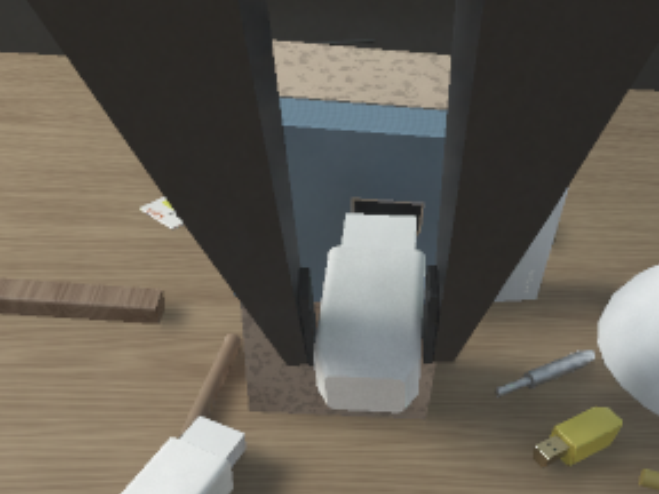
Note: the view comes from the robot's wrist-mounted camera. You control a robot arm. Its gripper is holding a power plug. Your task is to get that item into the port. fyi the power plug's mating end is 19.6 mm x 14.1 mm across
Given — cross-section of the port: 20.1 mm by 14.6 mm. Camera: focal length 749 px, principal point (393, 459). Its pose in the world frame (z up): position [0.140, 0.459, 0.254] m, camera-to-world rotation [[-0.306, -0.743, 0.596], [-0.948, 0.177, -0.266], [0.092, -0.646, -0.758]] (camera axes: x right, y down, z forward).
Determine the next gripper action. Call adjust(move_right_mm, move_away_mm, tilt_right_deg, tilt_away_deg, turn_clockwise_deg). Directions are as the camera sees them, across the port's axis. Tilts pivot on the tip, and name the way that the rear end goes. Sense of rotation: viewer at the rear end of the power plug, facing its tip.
adjust(1.4, 6.0, 5, -9, 5)

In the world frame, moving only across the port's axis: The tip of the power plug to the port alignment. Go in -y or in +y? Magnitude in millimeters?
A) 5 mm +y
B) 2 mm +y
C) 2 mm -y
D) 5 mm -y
C

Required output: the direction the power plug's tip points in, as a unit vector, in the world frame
[0.92, -0.35, 0.16]

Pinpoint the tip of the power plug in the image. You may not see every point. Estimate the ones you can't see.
(381, 234)

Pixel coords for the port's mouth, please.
(386, 224)

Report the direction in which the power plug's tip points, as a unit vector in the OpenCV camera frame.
[0.06, -0.85, 0.52]

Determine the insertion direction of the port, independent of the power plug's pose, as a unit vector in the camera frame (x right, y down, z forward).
[-0.03, -0.76, 0.65]

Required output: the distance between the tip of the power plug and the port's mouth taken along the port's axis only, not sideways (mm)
15

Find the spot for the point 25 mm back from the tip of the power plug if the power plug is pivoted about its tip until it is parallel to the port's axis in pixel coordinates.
(383, 288)

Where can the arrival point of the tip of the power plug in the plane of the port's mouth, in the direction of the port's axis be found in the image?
(380, 206)

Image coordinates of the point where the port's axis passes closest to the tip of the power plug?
(387, 252)

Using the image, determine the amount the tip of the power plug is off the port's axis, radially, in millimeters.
6
